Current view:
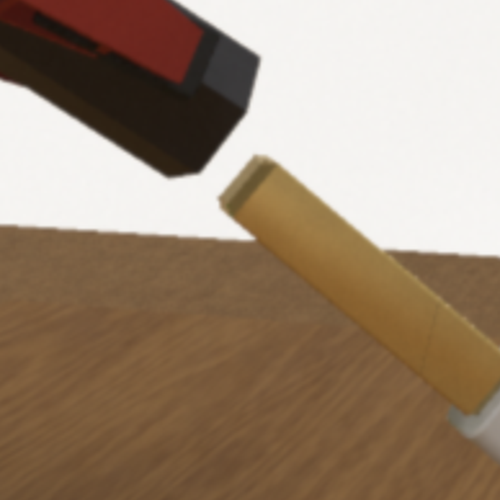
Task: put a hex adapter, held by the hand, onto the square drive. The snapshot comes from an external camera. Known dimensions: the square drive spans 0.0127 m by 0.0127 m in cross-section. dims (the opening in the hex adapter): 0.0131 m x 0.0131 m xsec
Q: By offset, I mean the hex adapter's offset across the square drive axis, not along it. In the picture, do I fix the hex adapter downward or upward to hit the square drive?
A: Fix it downward in the picture.
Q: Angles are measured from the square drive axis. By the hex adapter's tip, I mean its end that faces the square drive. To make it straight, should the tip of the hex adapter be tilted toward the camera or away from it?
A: The tip should be tilted 6° toward the camera.
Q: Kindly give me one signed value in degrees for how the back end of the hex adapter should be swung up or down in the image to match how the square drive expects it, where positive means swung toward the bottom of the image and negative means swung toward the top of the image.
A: -7°
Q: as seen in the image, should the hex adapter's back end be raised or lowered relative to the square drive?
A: it should be raised.
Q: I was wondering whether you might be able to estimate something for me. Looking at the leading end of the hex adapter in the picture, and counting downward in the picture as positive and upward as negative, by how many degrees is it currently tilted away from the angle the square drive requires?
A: -7°
